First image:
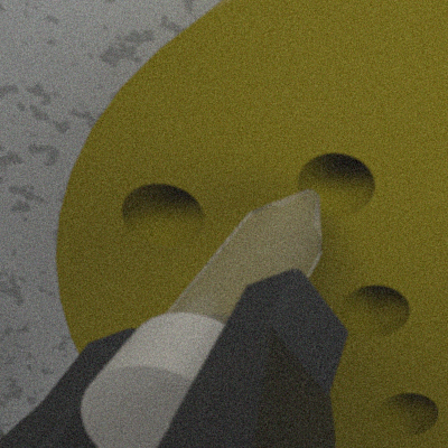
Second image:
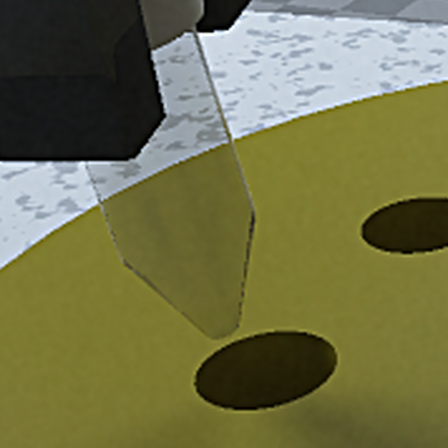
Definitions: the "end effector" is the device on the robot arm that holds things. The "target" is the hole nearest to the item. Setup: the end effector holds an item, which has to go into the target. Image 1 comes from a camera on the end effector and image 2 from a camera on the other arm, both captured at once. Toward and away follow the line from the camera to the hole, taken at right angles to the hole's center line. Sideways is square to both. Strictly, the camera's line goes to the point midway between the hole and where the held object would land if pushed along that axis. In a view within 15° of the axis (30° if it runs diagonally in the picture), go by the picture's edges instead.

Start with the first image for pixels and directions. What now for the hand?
Swing the item's rear end 9 deg to the right, pivoting on its tip. Shift the item 5.1 mm to the right and 1.0 mm further from the camera. Then push it straight in.
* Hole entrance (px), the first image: [336, 185]
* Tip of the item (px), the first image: [310, 197]
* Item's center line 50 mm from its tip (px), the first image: [186, 378]
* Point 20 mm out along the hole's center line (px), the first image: [318, 239]
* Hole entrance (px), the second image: [266, 368]
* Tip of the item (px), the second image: [222, 329]
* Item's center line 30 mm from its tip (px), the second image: [158, 149]
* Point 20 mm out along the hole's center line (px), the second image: [249, 247]
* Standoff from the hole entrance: 8.4 mm
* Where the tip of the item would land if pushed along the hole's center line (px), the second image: [230, 379]
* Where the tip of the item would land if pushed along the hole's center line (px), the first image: [318, 177]
